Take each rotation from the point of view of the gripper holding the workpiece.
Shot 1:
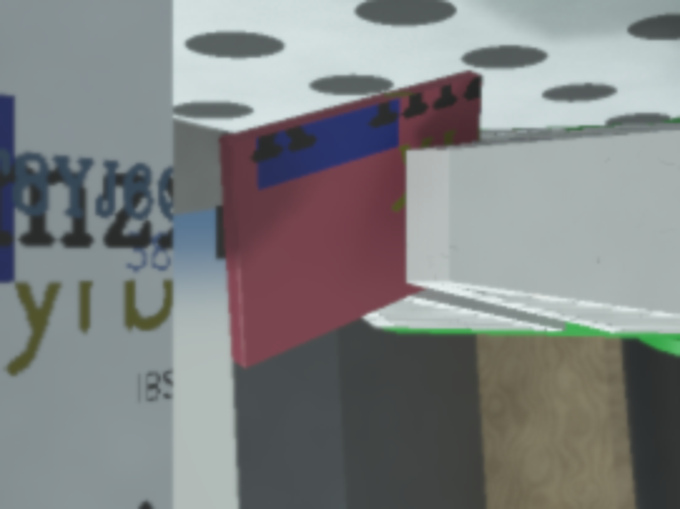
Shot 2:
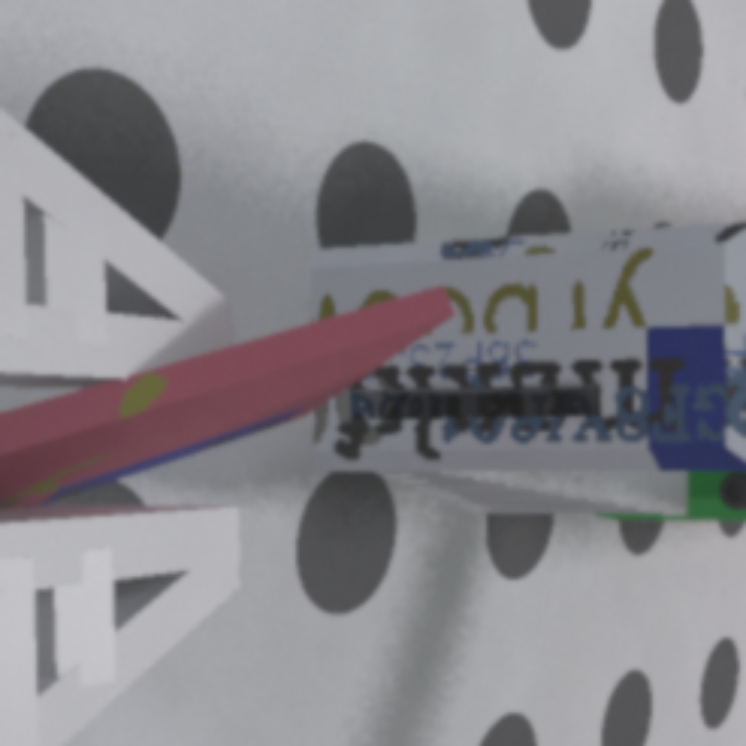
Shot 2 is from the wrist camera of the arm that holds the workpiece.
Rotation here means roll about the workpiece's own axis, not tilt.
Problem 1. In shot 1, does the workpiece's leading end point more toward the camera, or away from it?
toward
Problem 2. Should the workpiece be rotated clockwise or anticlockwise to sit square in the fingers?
clockwise
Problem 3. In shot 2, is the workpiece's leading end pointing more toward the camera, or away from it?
away
